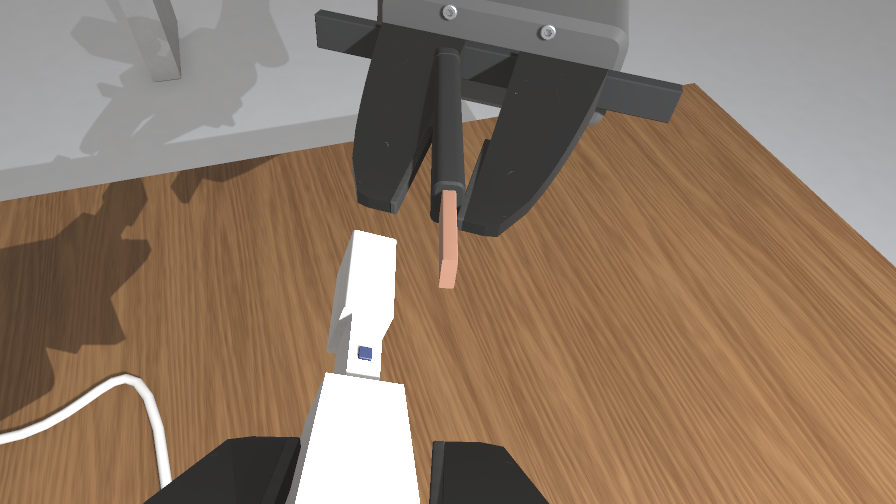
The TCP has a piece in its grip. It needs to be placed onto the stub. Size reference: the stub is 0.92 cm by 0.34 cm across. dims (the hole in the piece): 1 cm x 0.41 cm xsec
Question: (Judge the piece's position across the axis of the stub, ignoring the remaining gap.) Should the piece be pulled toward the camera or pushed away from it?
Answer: pushed
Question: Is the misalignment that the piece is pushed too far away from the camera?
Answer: No
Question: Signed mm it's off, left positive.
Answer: 17 mm
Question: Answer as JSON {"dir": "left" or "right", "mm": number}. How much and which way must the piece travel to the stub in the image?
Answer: {"dir": "right", "mm": 17}
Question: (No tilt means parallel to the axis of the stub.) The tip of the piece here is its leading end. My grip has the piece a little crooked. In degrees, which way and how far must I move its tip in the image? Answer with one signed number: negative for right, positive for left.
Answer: -2°
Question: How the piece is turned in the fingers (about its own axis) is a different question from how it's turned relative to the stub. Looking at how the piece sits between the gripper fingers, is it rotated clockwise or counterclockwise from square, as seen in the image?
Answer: Clockwise
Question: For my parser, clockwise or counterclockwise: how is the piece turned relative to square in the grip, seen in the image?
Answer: clockwise
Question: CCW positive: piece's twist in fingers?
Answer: -21°
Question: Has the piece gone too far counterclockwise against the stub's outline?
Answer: No
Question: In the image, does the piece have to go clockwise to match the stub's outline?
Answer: No.
